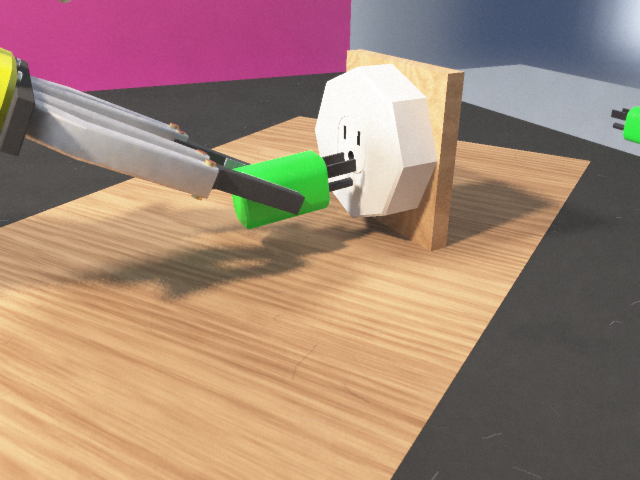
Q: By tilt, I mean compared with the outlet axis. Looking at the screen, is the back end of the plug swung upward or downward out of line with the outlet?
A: downward
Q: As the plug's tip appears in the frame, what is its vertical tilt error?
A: Tip tilted up
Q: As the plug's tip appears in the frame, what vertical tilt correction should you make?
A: Tip tilted down
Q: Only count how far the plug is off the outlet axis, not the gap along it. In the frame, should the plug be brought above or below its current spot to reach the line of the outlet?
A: Above
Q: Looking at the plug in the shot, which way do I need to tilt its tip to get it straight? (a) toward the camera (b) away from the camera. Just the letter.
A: b
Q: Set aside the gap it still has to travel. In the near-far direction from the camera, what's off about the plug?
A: It's too near the camera.
